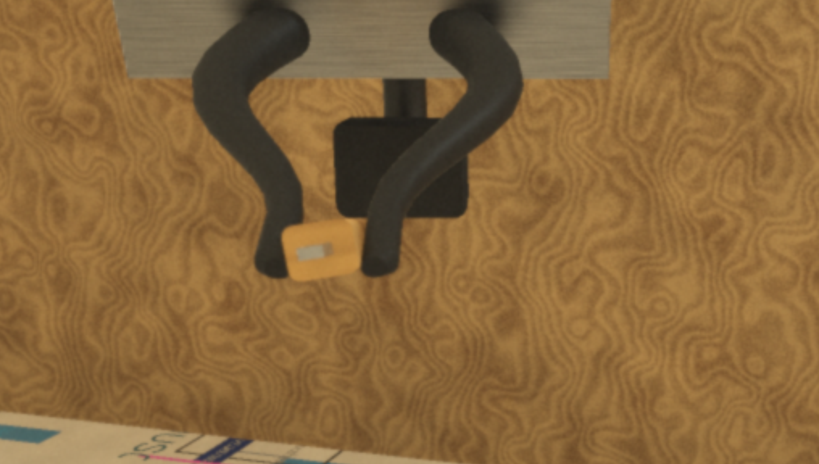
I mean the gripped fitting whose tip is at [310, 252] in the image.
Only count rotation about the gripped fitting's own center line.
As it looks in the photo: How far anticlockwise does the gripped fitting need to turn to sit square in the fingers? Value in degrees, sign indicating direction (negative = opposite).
-8
